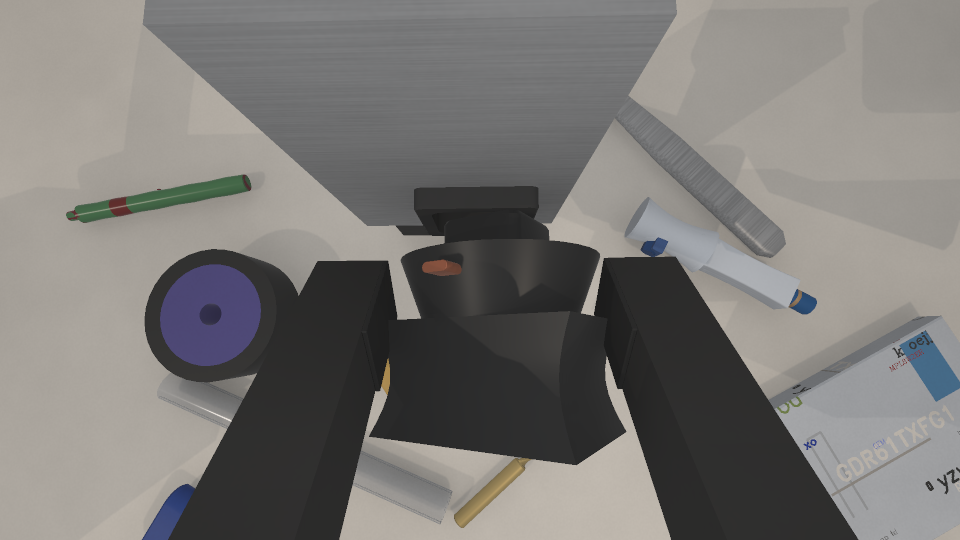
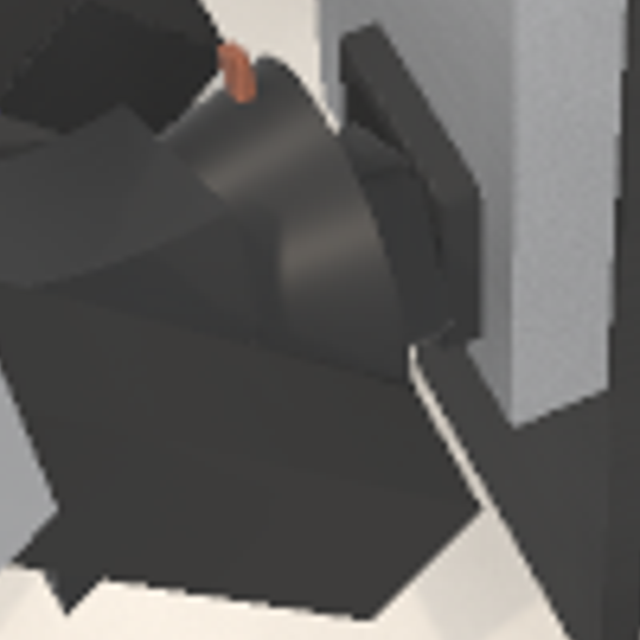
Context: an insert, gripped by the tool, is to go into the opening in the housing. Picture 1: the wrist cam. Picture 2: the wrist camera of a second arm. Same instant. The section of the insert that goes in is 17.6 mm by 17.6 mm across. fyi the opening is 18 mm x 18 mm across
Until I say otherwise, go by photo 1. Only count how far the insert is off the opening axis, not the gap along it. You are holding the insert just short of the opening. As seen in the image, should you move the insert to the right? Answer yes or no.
No
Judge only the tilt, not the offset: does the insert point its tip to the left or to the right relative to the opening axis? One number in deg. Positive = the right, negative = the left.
0
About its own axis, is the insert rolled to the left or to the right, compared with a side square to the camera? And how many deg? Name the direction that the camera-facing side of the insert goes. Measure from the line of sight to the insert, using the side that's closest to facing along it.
29° left
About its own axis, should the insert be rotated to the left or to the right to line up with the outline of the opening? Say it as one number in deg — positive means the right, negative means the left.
31
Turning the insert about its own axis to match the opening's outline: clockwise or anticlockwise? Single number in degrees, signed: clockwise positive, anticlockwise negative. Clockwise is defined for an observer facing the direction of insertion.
31
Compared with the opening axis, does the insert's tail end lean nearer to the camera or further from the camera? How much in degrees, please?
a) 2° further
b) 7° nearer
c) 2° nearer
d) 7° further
c
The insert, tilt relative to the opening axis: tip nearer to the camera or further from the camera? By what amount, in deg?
2° further
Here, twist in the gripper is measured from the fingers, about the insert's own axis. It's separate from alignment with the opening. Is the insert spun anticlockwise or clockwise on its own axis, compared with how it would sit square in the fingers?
Anticlockwise
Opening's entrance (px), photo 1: (477, 223)
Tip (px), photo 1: (497, 224)
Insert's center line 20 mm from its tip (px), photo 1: (498, 318)
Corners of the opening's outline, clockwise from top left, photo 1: (430, 212), (522, 211), (516, 232), (439, 233)
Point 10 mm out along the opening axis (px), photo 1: (477, 269)
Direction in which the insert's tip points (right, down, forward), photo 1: [0.00, -0.98, 0.18]
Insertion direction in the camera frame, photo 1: [-0.01, -0.99, 0.14]
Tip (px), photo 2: (404, 224)
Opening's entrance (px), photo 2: (390, 194)
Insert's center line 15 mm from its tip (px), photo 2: (258, 275)
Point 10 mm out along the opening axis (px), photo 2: (295, 230)
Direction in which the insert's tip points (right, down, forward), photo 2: [0.91, -0.27, 0.32]
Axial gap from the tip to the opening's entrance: 1 mm
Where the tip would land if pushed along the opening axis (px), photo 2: (409, 222)
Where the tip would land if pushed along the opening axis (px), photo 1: (497, 222)
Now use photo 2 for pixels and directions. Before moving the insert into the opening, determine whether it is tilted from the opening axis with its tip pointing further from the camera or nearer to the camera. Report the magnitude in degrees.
1° further
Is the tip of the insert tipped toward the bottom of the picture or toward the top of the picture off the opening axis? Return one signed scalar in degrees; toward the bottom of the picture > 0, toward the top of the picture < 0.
1
